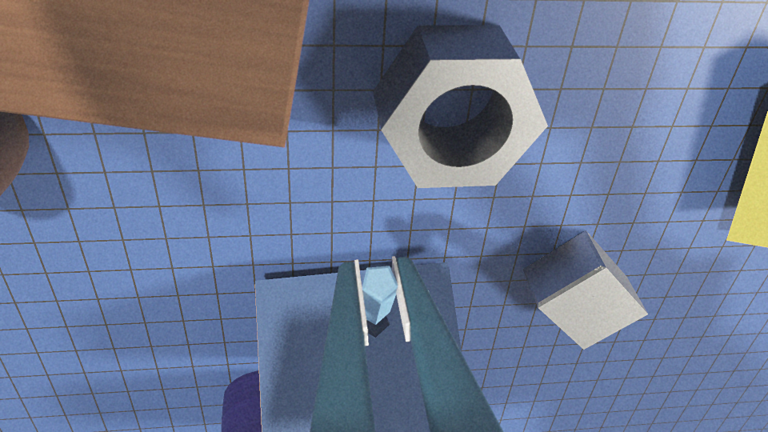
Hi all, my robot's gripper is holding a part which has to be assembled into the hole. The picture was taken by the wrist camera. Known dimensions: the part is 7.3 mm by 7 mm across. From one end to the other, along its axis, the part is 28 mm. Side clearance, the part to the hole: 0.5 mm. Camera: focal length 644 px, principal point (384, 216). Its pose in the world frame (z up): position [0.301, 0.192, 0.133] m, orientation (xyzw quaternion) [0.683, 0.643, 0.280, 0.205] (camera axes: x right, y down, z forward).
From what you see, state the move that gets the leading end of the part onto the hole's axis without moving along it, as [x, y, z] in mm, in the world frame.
[-0.6, 0.8, -1.0]
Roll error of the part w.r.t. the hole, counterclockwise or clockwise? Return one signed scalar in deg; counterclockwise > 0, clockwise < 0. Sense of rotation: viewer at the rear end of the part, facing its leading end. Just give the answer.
-0.4
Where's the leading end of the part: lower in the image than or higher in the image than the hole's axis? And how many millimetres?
Lower, 1.2 mm
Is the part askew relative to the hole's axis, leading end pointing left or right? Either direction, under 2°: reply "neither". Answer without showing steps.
neither
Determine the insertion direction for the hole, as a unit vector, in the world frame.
[0.86, 0.00, -0.51]
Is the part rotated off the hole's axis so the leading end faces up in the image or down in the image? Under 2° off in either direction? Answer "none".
none
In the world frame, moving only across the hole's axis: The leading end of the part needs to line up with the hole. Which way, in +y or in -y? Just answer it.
+y
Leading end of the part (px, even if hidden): (373, 309)
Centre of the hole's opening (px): (373, 321)
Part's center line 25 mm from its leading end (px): (379, 284)
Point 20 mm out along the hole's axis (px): (376, 306)
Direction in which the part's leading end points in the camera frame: [-0.06, 0.33, 0.94]
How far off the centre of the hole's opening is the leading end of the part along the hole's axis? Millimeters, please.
Unclear when looking along the axis: about 8 to 26 mm. A side view would help.
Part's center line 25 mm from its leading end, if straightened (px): (377, 284)
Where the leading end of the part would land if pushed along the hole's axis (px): (371, 325)
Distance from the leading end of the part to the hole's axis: 1.4 mm
